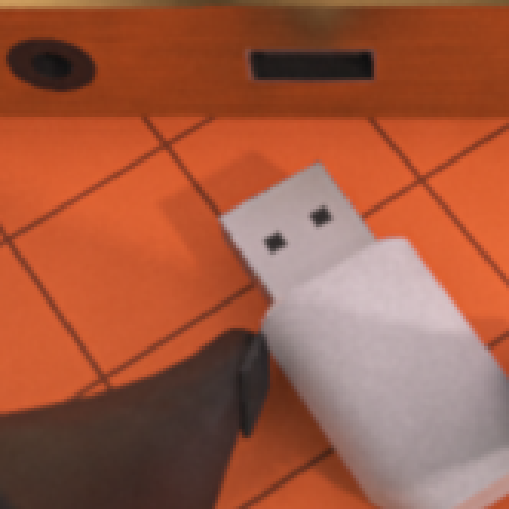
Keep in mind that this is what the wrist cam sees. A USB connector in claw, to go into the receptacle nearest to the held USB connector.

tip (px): (270, 198)
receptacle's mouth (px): (312, 65)
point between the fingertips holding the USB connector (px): (392, 359)
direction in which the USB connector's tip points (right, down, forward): [-0.53, -0.78, 0.33]
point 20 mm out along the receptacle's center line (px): (303, 240)
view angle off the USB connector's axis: 62°
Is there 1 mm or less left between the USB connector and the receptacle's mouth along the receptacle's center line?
no
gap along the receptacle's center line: 12.2 mm
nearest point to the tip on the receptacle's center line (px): (306, 170)
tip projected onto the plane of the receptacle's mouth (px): (276, 96)
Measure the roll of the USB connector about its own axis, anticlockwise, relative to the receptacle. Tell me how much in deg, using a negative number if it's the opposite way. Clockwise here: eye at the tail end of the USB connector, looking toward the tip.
0
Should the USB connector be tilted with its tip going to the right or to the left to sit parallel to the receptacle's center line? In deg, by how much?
right, 34°
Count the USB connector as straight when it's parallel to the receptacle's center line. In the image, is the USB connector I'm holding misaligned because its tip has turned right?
No
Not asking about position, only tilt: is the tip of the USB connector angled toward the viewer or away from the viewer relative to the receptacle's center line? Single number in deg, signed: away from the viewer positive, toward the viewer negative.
3
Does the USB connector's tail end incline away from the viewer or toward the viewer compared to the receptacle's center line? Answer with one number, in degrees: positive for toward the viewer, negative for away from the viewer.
3
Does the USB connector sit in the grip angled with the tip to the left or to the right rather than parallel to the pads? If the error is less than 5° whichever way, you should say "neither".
left
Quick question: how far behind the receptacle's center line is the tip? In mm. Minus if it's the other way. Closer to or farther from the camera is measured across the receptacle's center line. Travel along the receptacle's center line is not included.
5.7
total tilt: 34°
